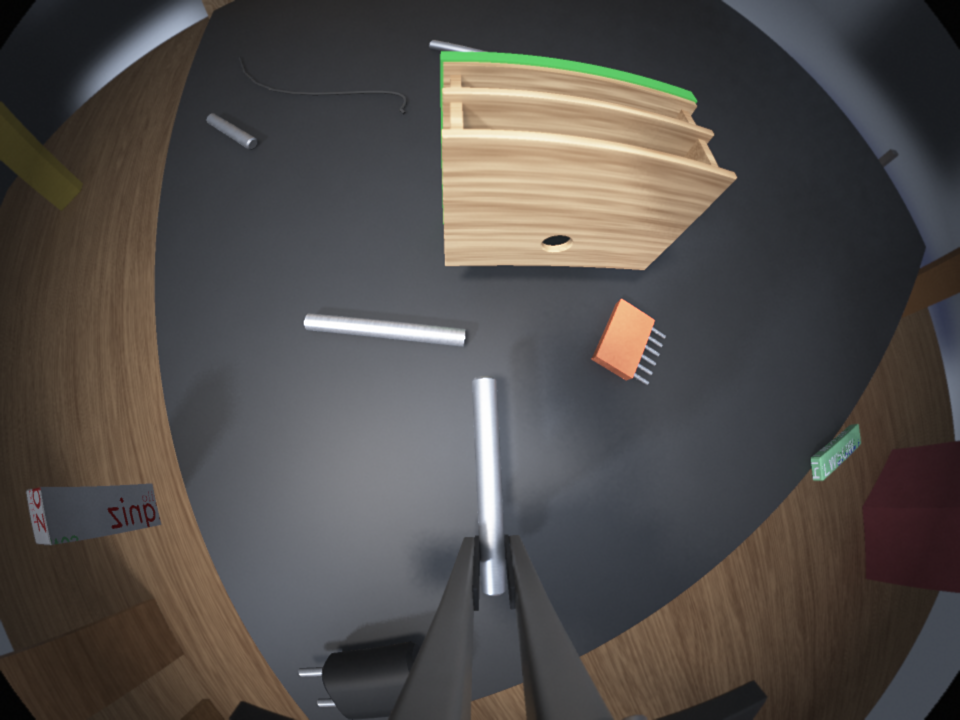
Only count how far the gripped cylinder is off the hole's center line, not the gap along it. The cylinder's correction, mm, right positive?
30 mm
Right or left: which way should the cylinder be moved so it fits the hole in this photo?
right
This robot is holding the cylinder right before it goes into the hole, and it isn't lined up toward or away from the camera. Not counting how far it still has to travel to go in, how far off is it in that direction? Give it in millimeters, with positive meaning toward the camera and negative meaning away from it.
-13 mm
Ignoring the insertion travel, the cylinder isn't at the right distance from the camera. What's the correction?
Bring it closer to the camera.
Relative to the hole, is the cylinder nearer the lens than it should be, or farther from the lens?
Farther
